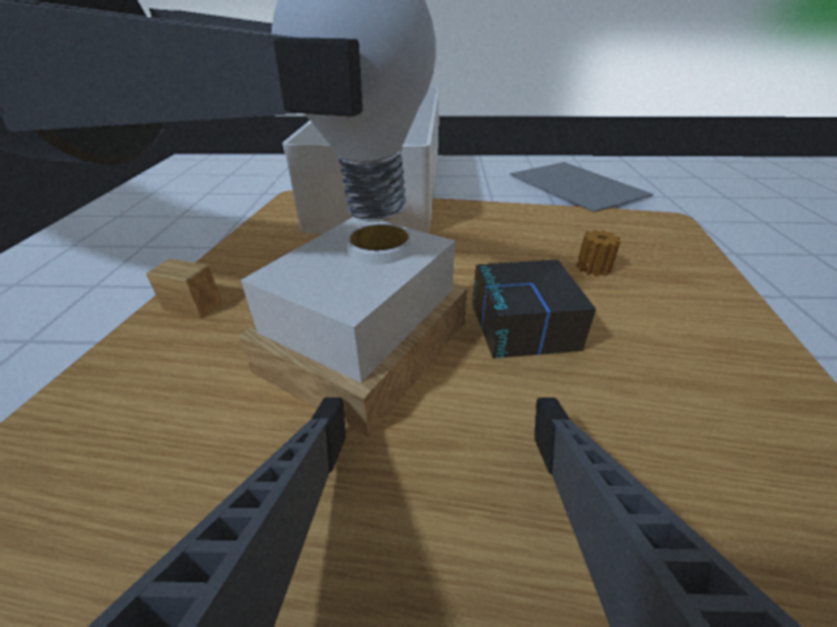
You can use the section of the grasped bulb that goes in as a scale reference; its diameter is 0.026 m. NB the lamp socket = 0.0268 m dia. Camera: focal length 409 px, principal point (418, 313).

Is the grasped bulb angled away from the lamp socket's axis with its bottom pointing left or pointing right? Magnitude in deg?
right, 3°
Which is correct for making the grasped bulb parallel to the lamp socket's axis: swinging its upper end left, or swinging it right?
right
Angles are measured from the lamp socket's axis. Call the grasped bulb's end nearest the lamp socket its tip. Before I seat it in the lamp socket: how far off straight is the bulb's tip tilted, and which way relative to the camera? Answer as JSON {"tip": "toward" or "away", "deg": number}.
{"tip": "away", "deg": 5}
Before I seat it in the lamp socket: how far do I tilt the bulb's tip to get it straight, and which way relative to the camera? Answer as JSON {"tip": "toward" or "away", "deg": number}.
{"tip": "toward", "deg": 5}
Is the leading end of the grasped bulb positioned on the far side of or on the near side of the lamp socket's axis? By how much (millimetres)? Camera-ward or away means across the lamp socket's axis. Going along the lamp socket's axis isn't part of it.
near side, 0.1 mm
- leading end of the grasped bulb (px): (377, 208)
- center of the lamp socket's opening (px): (379, 237)
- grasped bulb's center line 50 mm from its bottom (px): (360, 78)
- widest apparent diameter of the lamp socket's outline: 59 px
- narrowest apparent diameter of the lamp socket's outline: 27 px
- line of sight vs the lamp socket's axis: 64°
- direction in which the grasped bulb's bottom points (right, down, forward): [0.06, 0.74, 0.67]
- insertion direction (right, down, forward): [0.01, 0.80, 0.60]
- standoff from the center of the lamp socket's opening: 13.7 mm
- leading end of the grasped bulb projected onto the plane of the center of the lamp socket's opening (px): (379, 237)
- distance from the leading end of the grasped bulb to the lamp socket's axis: 0.2 mm
